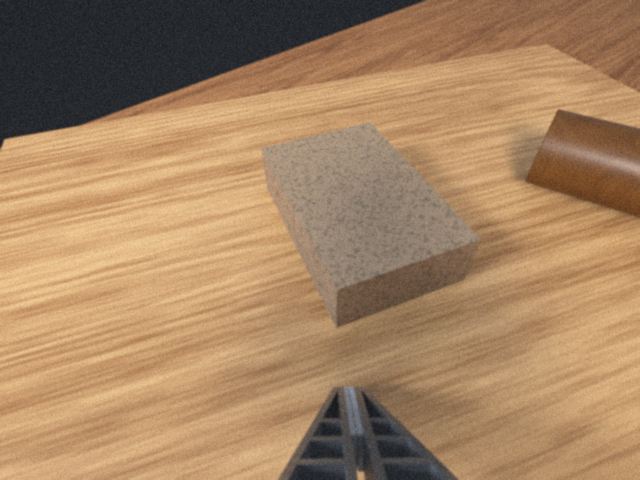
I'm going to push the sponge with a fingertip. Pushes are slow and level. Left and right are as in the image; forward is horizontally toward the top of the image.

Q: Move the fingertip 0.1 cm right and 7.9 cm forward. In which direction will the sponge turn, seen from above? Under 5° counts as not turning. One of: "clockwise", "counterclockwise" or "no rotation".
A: clockwise
